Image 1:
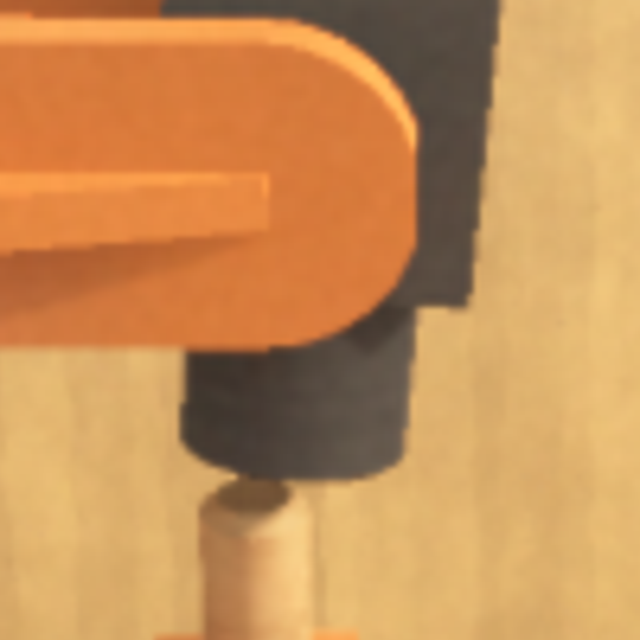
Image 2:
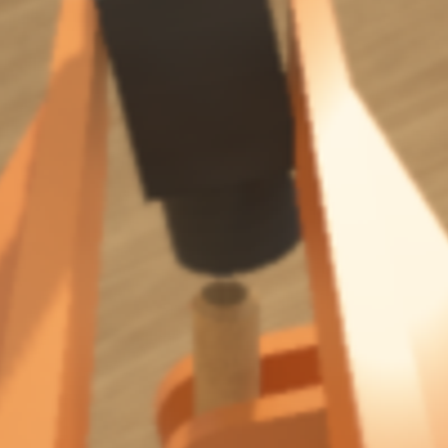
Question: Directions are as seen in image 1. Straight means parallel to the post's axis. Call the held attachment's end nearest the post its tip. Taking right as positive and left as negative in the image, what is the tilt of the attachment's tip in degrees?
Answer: -5°
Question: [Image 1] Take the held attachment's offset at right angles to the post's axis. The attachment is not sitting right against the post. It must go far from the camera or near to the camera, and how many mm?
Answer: Far from the camera, by 1.8 mm.
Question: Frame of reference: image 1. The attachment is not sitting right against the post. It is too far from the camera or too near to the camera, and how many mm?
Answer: Too near to the camera, by 1.8 mm.
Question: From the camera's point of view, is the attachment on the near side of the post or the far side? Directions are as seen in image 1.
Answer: The near side.
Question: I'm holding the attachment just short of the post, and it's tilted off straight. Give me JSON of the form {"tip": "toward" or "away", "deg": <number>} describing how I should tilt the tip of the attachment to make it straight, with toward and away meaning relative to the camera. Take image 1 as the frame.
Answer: {"tip": "away", "deg": 10}
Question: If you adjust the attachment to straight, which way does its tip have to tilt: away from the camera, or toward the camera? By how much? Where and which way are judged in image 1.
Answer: Away from the camera, 10 degrees
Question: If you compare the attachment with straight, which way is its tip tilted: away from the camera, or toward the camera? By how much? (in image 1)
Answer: Toward the camera, 10 degrees
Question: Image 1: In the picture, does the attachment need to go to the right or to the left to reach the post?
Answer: It needs to go to the left.
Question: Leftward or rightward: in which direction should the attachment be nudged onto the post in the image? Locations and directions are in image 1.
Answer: Leftward
